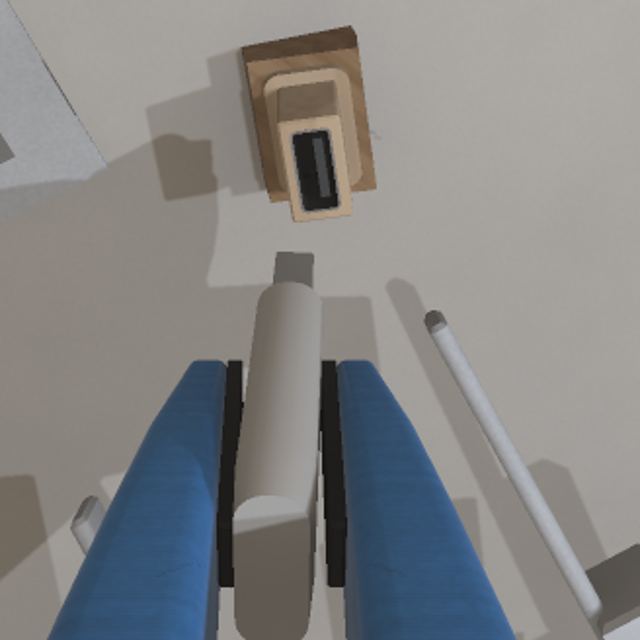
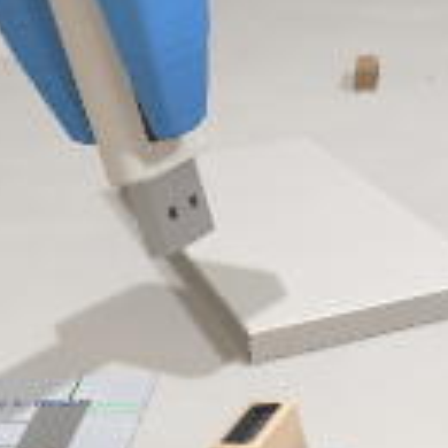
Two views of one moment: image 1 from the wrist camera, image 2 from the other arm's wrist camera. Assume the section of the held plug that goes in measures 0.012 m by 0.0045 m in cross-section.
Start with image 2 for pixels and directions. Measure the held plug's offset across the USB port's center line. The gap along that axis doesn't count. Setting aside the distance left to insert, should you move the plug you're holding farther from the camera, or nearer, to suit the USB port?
Nearer
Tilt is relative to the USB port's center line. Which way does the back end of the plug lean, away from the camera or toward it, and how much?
Away from the camera, 3.0 degrees.
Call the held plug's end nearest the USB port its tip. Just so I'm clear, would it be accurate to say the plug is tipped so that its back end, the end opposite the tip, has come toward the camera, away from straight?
No
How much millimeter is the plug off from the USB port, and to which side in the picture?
3 mm to the left
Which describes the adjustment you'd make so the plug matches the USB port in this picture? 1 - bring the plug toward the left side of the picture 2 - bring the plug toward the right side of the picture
2
